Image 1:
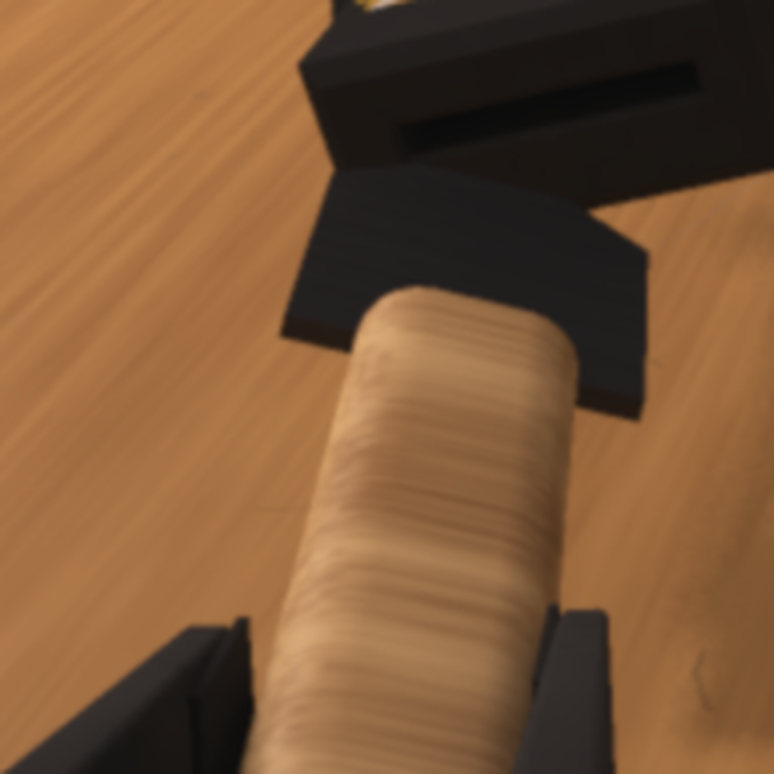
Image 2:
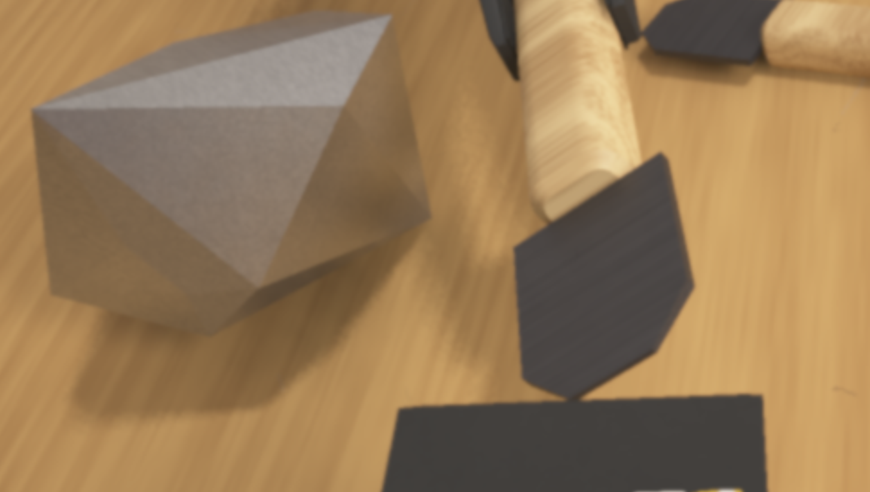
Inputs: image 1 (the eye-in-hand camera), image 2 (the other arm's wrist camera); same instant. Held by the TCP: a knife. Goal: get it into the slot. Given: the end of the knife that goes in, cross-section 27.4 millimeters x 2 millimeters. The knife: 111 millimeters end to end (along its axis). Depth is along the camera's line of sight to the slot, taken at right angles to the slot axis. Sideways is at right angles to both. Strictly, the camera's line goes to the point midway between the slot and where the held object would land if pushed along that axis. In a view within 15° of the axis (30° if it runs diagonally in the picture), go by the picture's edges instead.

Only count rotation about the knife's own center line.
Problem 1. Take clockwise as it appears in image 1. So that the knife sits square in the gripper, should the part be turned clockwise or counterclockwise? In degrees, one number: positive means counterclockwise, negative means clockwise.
+18
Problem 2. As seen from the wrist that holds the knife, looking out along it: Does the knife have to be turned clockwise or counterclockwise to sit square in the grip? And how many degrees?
Counterclockwise, 18°
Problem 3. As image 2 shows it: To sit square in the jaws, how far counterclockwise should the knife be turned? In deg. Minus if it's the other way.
-18
